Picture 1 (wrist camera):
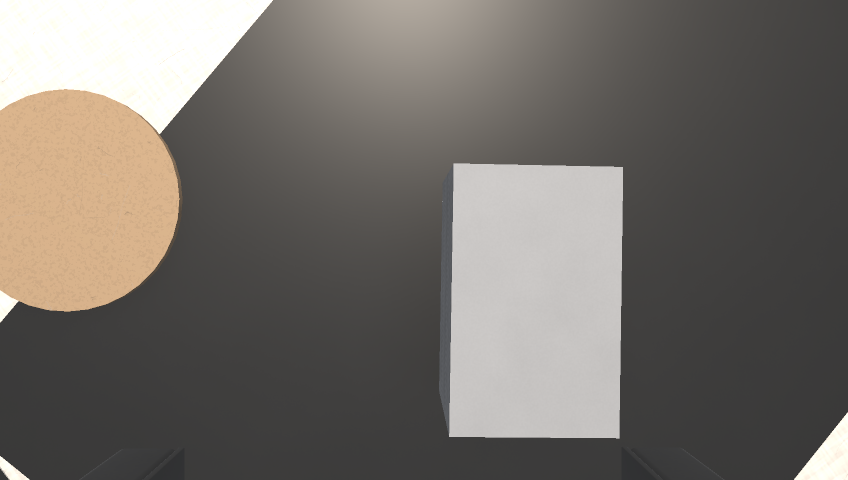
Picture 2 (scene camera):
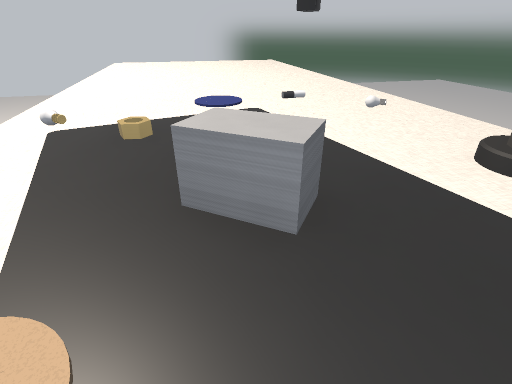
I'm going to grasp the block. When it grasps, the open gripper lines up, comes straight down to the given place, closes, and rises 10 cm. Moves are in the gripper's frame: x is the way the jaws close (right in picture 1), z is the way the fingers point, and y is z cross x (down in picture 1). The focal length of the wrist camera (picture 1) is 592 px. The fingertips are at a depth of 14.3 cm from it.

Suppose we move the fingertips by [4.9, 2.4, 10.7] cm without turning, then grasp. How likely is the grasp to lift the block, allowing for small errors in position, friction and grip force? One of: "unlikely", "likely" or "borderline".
borderline
